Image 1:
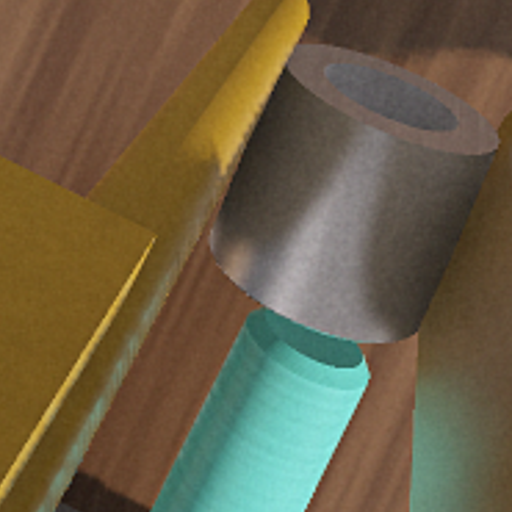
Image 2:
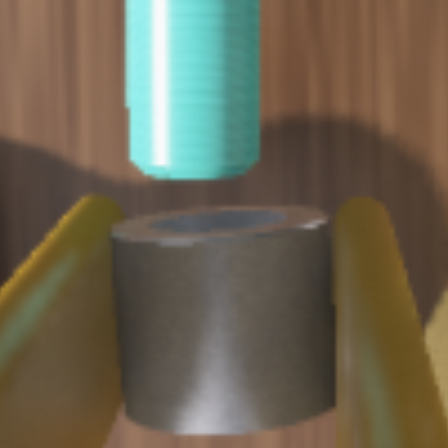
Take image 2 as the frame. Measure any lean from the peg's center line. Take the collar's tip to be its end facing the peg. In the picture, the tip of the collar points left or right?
left
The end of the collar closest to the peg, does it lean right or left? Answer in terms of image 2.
It leans left.
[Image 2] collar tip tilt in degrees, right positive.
-4
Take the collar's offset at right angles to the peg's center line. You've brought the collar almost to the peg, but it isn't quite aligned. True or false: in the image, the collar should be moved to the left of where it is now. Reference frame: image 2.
True
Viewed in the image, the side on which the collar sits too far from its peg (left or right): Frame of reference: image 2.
Right
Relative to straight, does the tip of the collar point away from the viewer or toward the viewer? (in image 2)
away
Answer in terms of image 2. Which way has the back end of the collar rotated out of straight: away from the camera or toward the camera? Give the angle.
Toward the camera, 3°
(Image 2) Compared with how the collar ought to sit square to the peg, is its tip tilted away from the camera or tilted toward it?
Away from the camera
